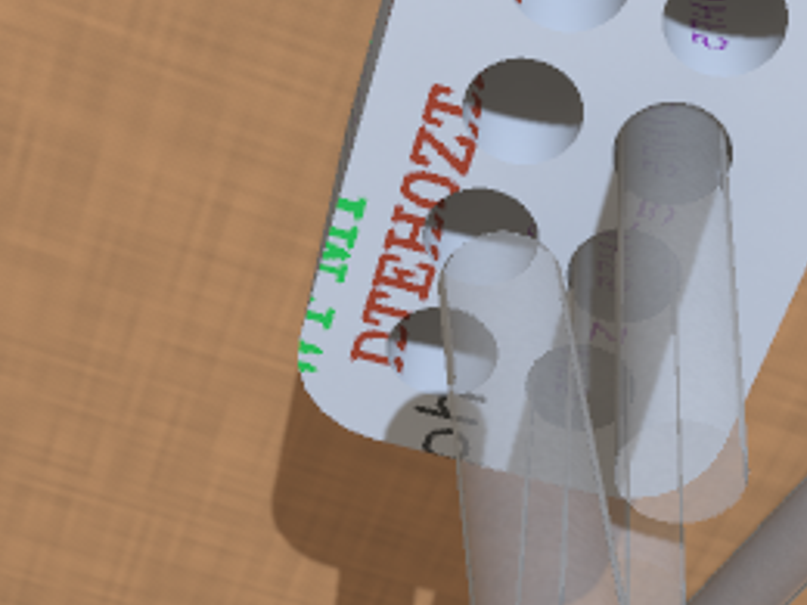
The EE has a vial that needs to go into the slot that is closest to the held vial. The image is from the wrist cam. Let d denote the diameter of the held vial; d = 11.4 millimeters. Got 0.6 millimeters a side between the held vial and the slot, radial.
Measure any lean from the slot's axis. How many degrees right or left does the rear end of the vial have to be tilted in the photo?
8° left.
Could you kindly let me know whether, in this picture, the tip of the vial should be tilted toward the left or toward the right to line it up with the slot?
The tip should be tilted toward the right.
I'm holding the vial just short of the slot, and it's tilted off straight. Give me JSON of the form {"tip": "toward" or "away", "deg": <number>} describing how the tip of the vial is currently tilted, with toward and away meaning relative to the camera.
{"tip": "away", "deg": 2}
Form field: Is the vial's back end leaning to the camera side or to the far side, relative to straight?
The back end leans 2° to the camera side.
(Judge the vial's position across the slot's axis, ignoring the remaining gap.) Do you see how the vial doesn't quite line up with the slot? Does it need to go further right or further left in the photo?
It needs to go further right.
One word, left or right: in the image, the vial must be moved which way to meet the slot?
right
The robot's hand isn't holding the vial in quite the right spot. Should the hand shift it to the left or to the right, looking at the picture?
It should shift it to the right.
